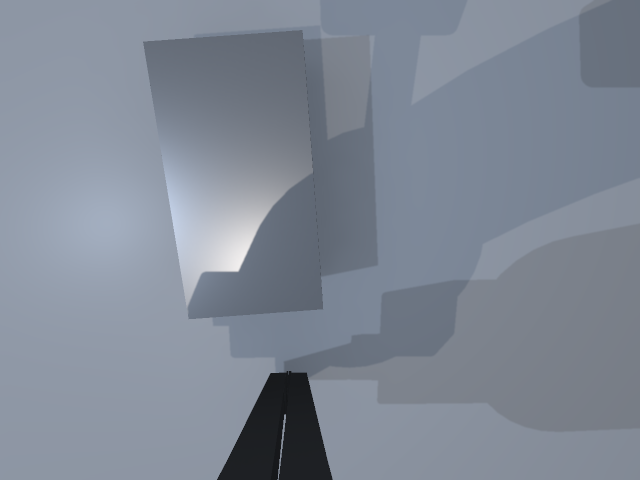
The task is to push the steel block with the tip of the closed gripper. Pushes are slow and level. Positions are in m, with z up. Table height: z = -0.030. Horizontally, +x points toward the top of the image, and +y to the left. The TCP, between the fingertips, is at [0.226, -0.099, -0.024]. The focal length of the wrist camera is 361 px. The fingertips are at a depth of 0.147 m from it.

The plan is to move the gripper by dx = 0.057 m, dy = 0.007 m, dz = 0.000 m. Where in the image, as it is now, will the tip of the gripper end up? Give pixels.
[266, 245]

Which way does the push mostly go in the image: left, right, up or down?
up

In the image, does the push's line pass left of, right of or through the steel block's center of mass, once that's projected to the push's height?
Through it

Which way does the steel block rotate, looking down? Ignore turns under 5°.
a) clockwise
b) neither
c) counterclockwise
b
